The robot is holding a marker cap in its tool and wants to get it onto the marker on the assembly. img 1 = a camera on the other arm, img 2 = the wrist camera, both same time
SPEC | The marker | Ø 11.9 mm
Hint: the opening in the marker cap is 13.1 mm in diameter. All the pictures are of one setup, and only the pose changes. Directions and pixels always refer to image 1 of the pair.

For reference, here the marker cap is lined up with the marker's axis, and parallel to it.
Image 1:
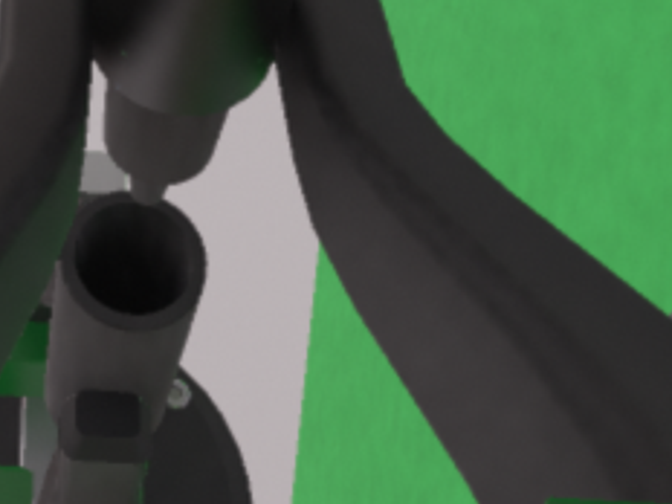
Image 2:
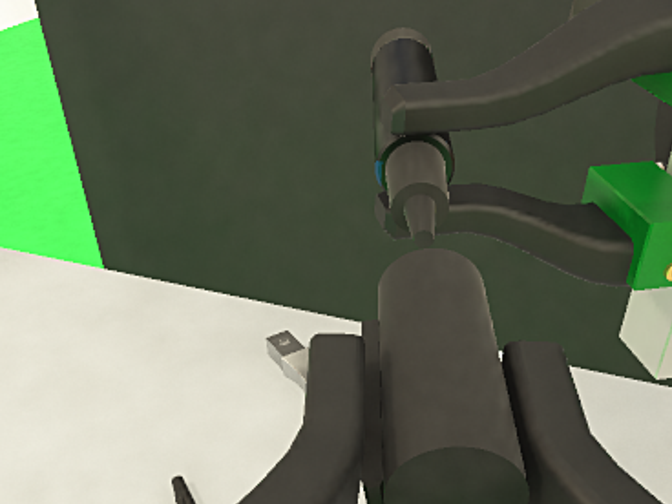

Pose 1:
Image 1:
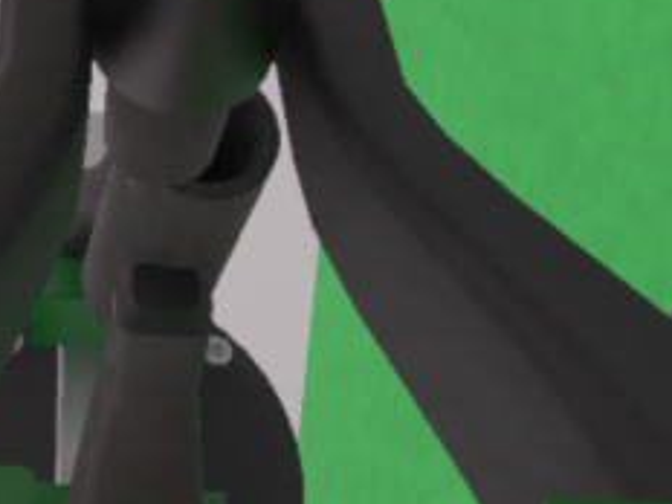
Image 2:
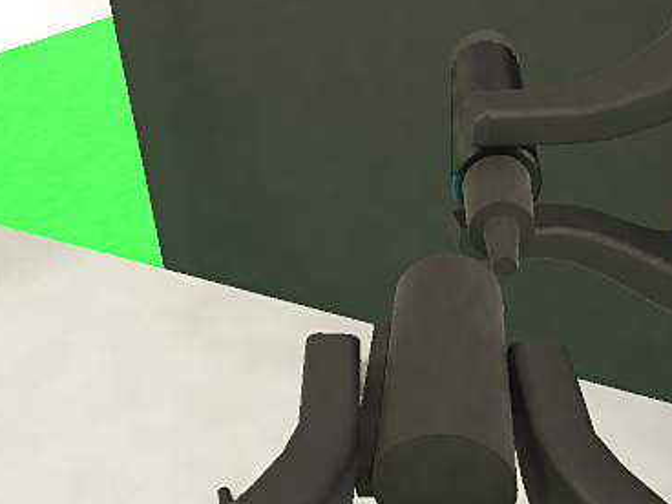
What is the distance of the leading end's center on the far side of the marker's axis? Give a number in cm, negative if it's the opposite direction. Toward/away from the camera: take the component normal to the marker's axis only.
0.92

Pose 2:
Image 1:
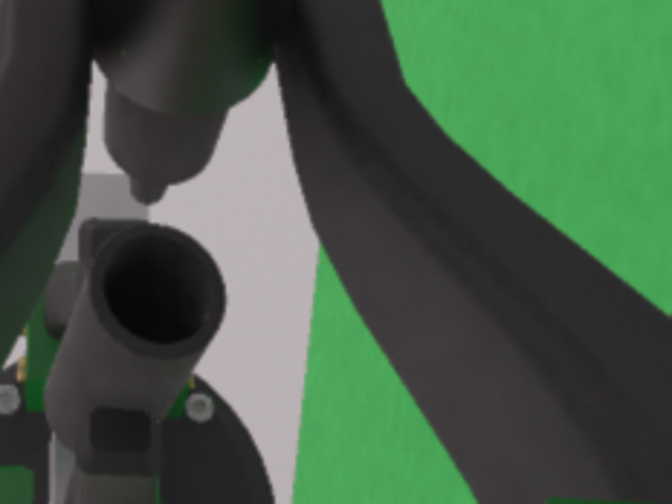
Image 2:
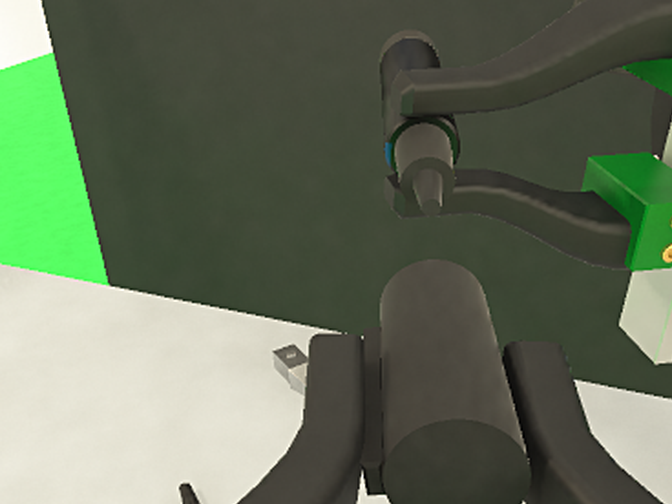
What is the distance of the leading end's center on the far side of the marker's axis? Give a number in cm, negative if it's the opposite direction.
0.23

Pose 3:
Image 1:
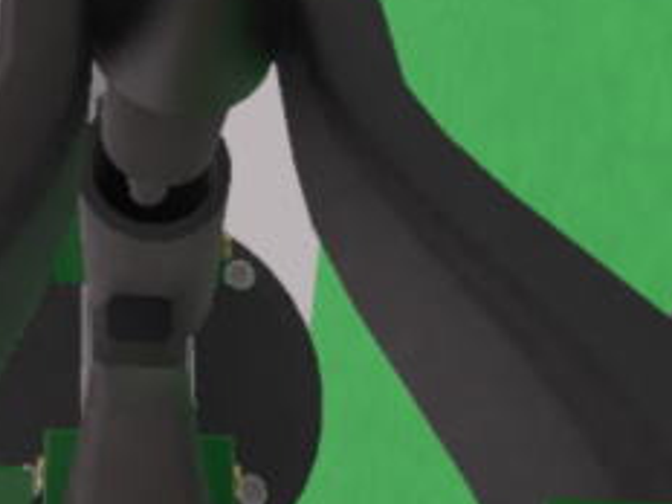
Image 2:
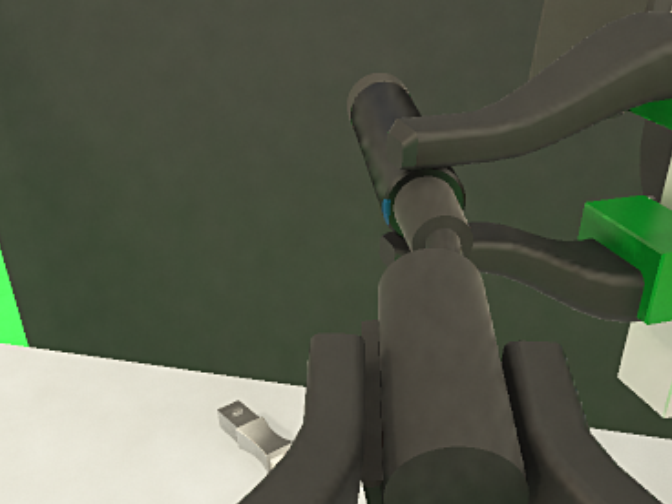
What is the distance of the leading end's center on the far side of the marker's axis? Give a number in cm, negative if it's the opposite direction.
0.49

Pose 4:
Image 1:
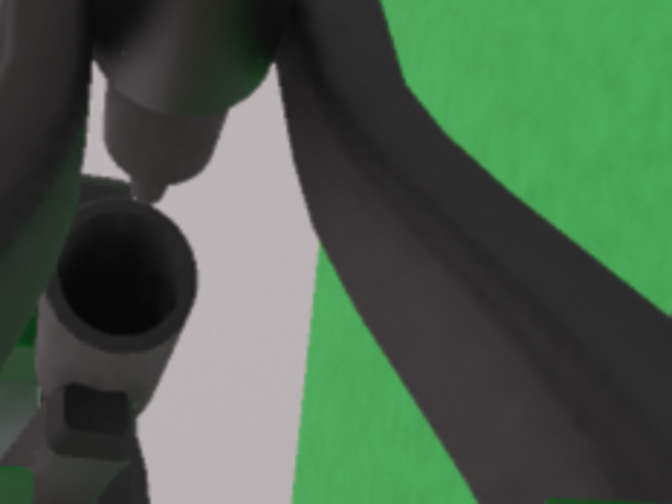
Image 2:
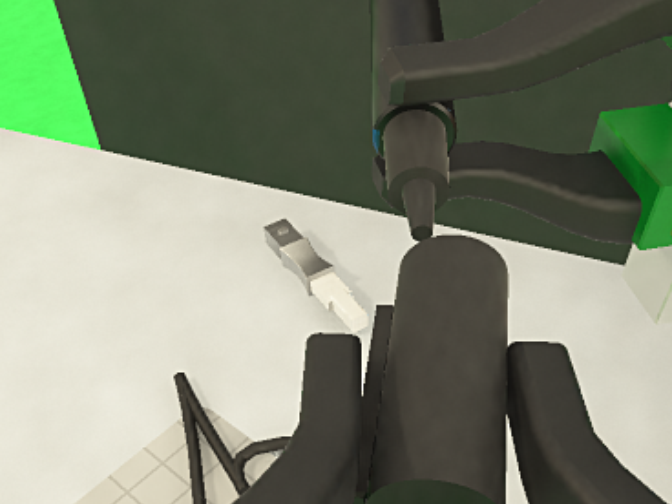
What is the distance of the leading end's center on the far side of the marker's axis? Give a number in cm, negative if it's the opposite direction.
-0.43
